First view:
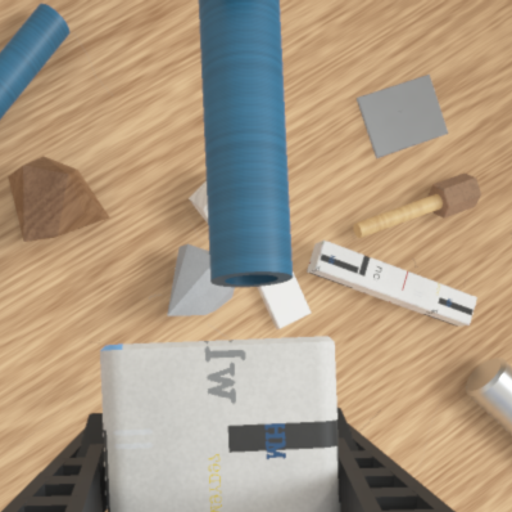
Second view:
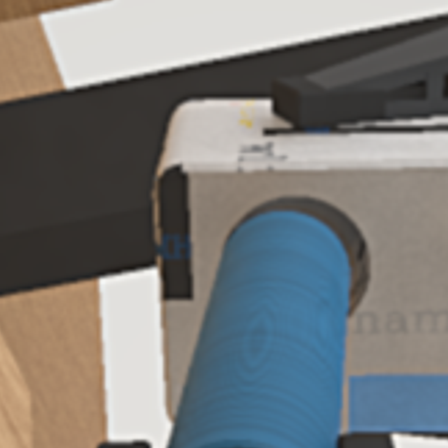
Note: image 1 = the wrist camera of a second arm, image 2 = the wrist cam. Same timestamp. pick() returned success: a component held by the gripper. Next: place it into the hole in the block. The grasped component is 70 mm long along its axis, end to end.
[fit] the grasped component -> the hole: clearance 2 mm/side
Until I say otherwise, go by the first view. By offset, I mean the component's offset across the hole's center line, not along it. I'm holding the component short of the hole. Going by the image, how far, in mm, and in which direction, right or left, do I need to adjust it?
4.0 mm, left

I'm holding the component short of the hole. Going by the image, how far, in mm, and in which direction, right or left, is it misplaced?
4.0 mm, right

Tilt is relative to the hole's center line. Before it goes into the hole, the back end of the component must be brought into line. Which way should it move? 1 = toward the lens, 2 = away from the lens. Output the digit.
1

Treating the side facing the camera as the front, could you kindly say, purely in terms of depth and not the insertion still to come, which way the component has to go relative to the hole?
Toward the front

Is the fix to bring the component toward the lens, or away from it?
Toward the lens, 2.0 mm.
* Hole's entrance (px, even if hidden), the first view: (235, 345)
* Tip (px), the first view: (251, 279)
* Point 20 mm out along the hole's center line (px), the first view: (231, 252)
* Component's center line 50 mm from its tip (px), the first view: (241, 53)
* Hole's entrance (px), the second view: (295, 269)
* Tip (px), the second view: (283, 274)
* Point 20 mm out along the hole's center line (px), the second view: (296, 319)
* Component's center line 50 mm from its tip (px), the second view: (256, 434)
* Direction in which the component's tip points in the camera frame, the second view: [0.07, -0.43, 0.90]
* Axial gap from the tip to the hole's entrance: 14.1 mm
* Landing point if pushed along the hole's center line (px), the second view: (283, 241)
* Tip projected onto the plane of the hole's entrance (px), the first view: (254, 344)
